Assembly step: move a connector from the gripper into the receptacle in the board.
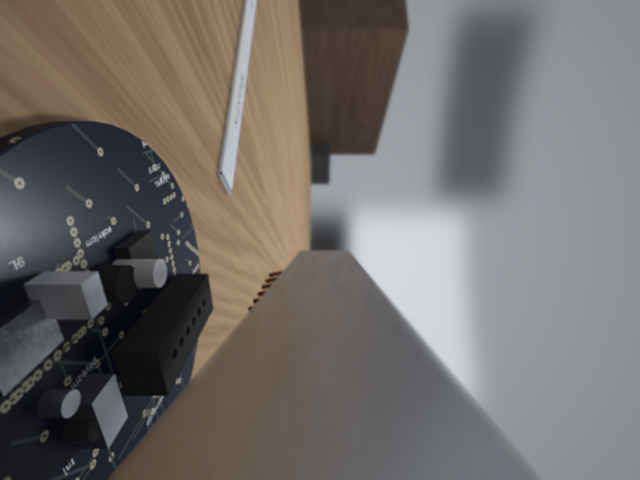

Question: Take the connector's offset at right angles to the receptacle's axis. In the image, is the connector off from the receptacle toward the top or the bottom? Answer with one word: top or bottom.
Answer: top
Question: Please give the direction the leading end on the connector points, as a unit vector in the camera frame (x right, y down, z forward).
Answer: [-0.95, 0.22, 0.22]
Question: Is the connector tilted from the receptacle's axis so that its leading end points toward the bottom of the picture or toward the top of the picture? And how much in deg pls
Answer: 10.0° down
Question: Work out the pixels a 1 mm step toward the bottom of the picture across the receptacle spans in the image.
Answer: 4.7
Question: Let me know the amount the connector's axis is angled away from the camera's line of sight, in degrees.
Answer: 64.6
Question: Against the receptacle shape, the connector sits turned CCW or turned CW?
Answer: CW
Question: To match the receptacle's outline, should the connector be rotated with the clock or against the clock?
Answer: against
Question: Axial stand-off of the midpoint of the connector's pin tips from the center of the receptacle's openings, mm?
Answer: 12.6 mm
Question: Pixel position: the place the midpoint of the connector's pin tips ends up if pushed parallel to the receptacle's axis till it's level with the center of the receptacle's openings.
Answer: [213, 290]
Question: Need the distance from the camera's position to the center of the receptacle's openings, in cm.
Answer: 8.3 cm
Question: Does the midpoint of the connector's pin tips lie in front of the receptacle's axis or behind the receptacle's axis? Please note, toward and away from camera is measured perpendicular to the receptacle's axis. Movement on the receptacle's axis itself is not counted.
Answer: behind
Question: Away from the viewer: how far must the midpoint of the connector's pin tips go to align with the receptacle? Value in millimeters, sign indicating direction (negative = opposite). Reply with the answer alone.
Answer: -13.8
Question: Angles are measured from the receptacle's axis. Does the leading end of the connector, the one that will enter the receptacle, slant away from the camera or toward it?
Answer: away
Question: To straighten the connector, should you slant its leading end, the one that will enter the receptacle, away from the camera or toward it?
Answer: toward
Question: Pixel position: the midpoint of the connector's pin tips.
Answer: [260, 290]
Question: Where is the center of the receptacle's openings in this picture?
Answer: [191, 325]
